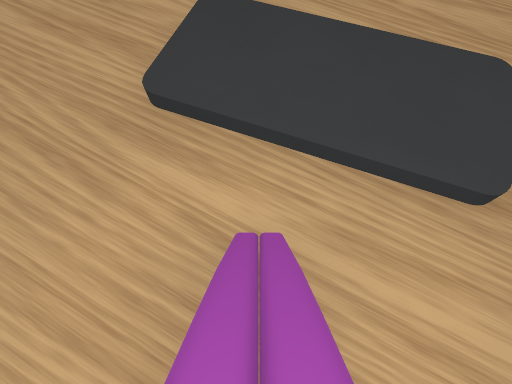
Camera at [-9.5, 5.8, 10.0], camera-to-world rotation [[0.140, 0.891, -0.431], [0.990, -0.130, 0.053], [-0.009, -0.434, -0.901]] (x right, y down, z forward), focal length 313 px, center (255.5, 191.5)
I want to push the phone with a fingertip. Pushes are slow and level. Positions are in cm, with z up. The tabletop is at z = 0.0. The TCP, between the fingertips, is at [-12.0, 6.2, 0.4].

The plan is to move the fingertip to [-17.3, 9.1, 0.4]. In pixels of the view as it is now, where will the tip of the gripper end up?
[314, 108]

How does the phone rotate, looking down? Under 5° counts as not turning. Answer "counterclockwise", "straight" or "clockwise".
straight
